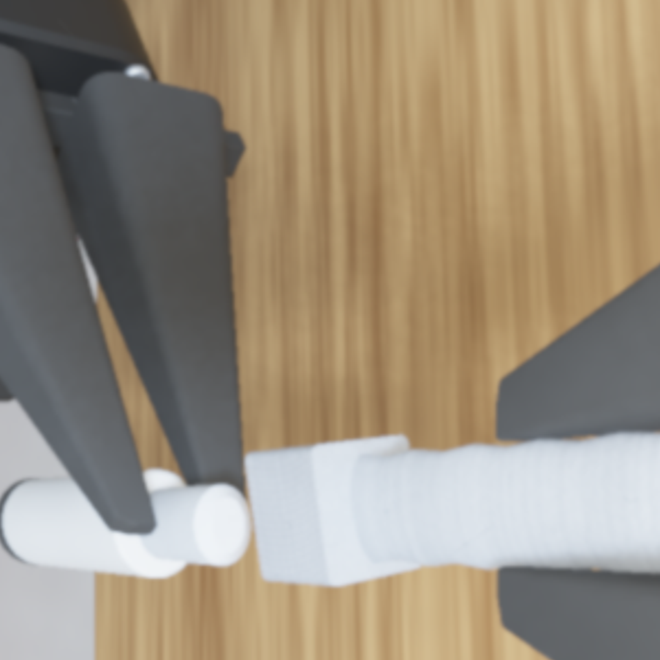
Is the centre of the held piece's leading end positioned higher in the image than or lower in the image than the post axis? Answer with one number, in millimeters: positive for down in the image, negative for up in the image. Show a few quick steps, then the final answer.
Leading end at [300, 510], post at [228, 525]
Gap along the axis ≈ 18.1 mm
Pushed straight on, it lands at [243, 510]
Its miss has a component of 15.0 px up in the image
Scale that way ≈ 6.33 px/mm
Offset = 15.0 / 6.33 = 2.4 mm
Answer: -2.4
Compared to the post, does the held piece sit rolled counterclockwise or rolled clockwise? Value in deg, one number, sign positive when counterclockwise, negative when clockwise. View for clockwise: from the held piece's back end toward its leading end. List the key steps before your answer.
Across its leading end, its midline runs from [291, 447] to [308, 572]
Matched to the post, that would run from [298, 447] to [301, 573]
So it's rolled about 8° counterclockwise
Answer: 8
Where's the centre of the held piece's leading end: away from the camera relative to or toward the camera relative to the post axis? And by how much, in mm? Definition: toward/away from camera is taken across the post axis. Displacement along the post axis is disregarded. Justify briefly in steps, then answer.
Leading end at [300, 510], post at [228, 525]
Gap along the axis ≈ 18.1 mm
Pushed straight on, it lands at [243, 510]
Its miss has a component of 14.3 px away from the camera
Scale that way ≈ 5.92 px/mm
Offset = 14.3 / 5.92 = 2.4 mm
Answer: away, 2.4 mm
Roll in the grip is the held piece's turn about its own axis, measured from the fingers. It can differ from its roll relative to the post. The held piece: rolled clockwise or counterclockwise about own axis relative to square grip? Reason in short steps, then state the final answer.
Across its leading end, its midline runs from [291, 447] to [308, 572]
Square in the fingers, that would run from [298, 447] to [301, 573]
So it's rolled about 8° counterclockwise
Answer: counterclockwise
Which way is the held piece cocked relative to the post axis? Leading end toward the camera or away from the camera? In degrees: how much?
0°
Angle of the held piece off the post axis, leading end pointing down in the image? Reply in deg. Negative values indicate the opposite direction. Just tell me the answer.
0
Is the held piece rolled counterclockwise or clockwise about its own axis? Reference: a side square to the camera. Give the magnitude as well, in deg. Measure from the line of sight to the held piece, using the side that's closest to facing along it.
counterclockwise, 7°
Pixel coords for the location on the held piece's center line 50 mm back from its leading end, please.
[525, 506]
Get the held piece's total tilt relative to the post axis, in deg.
1°
